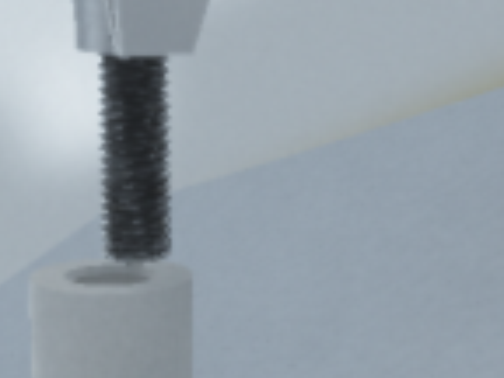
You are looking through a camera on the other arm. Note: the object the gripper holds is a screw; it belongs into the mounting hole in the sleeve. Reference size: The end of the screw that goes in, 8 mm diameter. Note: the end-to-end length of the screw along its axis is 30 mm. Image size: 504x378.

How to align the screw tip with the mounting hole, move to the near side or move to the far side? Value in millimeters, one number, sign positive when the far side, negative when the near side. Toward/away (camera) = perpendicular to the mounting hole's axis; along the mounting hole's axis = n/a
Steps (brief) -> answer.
Tip at x=136, y=253, mounting hole at x=111, y=274
Gap along the axis ≈ 2.2 mm
Pushed straight in, it lands at x=136, y=272
Its miss has a component of 1.7 px to the far side
Scale that way ≈ 1.98 px/mm
Offset = 1.7 / 1.98 = 0.9 mm
Final answer: -0.9

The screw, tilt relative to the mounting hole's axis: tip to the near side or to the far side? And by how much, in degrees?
Far side, 7°
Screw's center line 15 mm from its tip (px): x=134, y=120
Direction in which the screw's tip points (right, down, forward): [0.03, 0.99, 0.13]
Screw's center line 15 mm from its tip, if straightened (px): x=134, y=118
